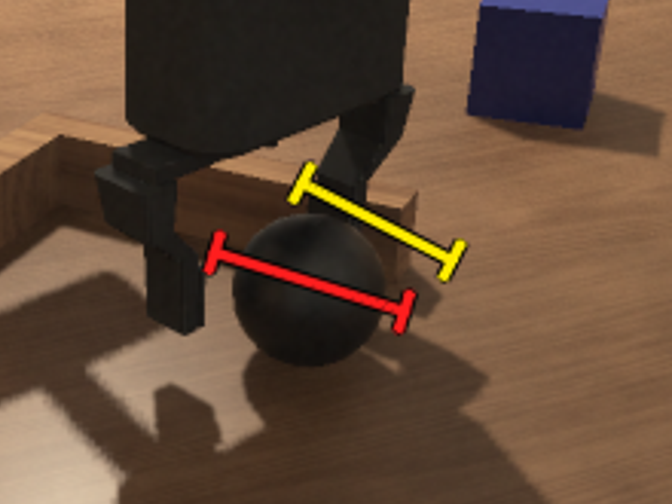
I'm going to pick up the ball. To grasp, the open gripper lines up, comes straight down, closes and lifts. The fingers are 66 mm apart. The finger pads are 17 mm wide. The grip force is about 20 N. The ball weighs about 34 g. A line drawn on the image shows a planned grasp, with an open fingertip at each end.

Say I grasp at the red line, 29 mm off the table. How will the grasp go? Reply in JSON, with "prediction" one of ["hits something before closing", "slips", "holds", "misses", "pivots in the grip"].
{"prediction": "holds"}
